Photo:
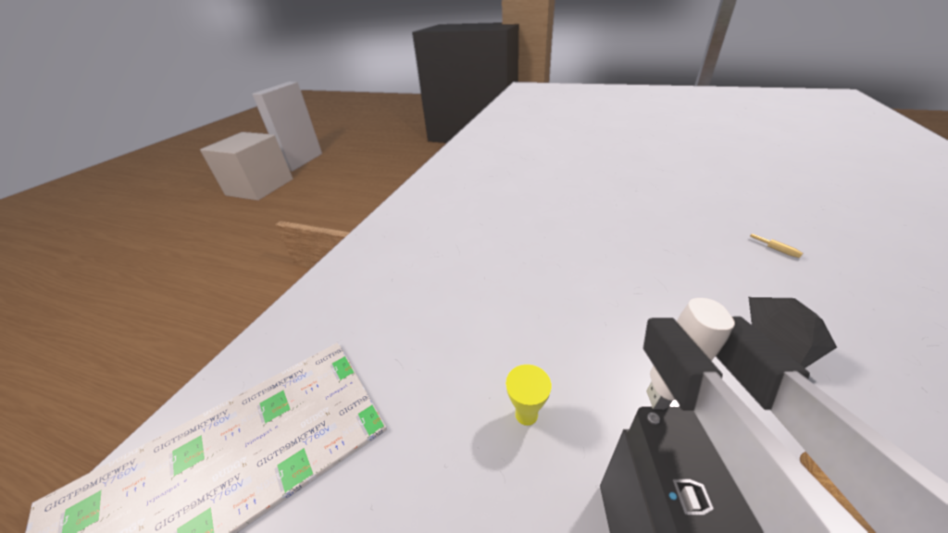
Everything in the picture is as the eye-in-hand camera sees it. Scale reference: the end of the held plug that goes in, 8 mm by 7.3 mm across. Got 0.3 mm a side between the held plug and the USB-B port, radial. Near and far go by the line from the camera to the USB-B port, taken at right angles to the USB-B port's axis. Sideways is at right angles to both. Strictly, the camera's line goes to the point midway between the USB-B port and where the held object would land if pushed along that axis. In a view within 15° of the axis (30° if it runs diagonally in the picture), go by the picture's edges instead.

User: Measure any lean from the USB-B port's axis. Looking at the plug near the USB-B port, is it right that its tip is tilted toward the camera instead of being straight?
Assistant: Yes

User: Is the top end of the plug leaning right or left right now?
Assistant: Right

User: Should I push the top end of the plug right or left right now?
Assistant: Left

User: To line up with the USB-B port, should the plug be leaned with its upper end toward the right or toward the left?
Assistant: Its upper end should be leaned toward the left.

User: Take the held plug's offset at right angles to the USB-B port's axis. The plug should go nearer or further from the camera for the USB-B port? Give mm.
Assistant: Nearer, 24.6 mm.

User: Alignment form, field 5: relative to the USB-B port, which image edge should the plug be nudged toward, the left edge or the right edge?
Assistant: Right edge

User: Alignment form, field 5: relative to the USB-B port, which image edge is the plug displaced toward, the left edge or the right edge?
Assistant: Left edge

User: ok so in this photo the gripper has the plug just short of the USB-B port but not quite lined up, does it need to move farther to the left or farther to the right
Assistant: farther to the right
